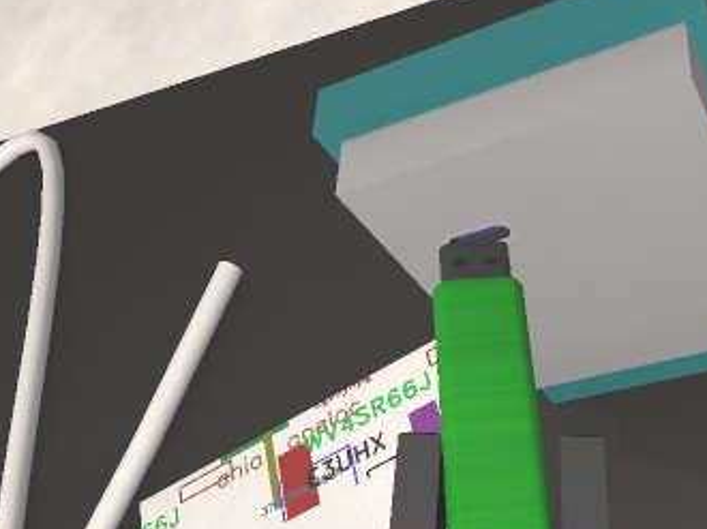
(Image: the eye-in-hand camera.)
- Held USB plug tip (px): x=473, y=247
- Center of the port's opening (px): x=479, y=237
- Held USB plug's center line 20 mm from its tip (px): x=486, y=387
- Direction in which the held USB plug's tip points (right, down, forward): [-0.08, -0.83, 0.55]
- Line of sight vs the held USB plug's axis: 49 degrees
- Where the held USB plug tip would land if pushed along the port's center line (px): x=475, y=189

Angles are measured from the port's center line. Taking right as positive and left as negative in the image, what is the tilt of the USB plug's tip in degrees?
-6°

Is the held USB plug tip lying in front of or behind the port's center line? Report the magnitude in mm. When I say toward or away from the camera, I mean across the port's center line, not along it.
In front, 9.6 mm

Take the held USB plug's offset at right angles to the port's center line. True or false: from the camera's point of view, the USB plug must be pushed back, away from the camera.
True

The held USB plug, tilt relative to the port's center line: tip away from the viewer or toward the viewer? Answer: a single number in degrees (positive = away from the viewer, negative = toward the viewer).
4

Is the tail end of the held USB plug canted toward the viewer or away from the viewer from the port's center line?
Toward

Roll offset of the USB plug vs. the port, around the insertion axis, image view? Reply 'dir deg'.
cw 26

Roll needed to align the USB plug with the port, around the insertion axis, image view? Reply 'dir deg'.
ccw 26
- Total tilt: 7 degrees
